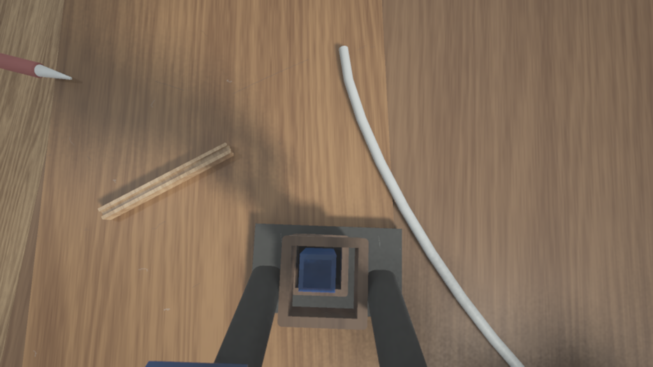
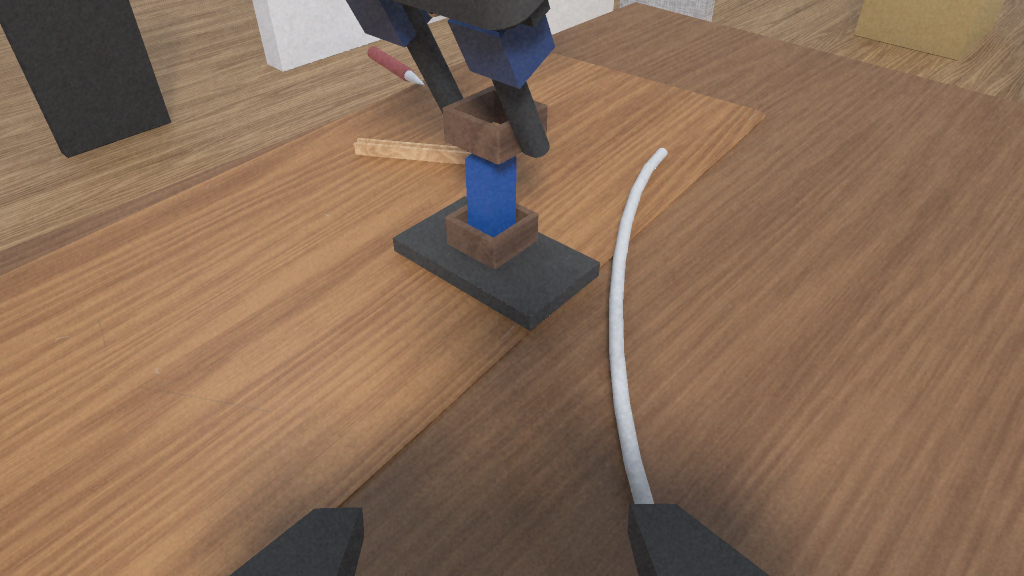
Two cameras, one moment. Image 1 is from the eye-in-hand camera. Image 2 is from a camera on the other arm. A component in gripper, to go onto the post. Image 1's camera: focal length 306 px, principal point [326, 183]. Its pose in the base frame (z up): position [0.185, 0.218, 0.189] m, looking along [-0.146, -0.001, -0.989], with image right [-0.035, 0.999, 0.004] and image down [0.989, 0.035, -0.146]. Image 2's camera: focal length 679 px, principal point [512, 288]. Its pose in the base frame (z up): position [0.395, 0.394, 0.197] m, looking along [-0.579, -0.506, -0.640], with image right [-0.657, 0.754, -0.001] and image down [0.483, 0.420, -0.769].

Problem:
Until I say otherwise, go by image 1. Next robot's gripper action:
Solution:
It's lined up and straight, so push it straight on.

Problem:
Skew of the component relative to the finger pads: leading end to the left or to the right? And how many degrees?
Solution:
0°

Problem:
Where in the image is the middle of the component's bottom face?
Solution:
[324, 275]

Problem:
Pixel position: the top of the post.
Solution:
[317, 273]

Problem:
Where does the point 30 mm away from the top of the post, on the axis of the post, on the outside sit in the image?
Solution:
[314, 287]

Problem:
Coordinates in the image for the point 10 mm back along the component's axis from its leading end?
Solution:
[323, 279]

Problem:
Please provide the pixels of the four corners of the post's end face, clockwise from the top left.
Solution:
[304, 259], [331, 260], [330, 288], [302, 287]

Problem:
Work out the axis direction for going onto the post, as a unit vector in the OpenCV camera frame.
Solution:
[0.00, 0.15, 0.99]

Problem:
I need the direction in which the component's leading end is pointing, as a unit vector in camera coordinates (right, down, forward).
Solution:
[0.00, 0.16, 0.99]

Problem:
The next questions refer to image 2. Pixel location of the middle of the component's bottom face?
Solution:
[495, 139]

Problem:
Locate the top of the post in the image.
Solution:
[490, 153]

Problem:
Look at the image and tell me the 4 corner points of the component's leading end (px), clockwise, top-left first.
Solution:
[443, 141], [493, 116], [547, 138], [498, 165]

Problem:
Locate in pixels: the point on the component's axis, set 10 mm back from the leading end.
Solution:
[495, 117]

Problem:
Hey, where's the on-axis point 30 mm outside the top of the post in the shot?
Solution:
[488, 86]

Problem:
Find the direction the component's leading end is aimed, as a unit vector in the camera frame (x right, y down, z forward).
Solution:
[0.00, 0.77, 0.63]

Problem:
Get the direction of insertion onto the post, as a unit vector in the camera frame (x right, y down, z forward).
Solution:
[0.00, 0.77, 0.64]

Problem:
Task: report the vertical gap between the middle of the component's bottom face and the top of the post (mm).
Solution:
7.2 mm

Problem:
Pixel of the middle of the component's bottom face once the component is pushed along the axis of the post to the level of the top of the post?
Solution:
[496, 155]

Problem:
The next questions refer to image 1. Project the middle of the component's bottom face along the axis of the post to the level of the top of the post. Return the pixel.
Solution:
[324, 273]
